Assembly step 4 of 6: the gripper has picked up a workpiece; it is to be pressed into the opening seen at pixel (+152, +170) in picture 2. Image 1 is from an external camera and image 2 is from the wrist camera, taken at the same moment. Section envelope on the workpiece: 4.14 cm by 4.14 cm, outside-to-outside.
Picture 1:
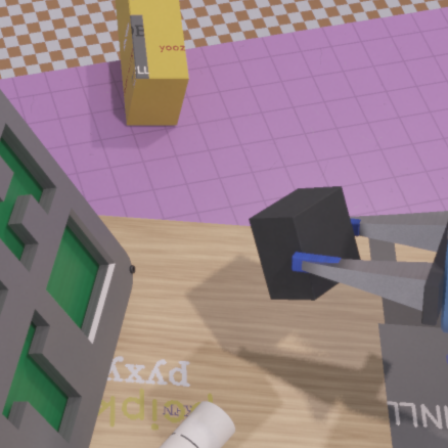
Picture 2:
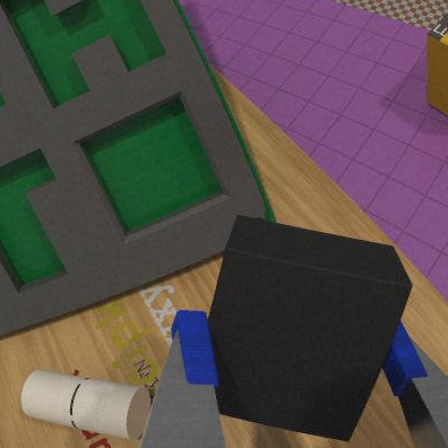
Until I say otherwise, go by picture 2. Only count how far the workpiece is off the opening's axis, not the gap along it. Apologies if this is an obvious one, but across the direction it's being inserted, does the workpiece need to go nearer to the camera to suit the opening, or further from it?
nearer
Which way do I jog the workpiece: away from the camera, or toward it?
toward
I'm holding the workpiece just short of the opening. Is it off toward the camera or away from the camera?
It's off away from the camera.
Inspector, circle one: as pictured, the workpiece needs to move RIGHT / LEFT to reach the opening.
Left
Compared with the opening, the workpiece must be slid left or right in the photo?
Left
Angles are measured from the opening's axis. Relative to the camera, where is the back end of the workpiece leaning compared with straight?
Toward the camera
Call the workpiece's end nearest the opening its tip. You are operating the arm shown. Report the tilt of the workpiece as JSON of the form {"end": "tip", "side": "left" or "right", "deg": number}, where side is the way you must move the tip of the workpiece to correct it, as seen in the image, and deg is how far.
{"end": "tip", "side": "left", "deg": 12}
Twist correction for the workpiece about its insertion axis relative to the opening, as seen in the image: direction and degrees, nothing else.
counterclockwise 34°
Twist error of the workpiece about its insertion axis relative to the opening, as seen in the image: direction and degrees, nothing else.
clockwise 34°
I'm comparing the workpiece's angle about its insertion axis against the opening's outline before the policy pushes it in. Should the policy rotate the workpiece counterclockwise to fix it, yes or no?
Yes.
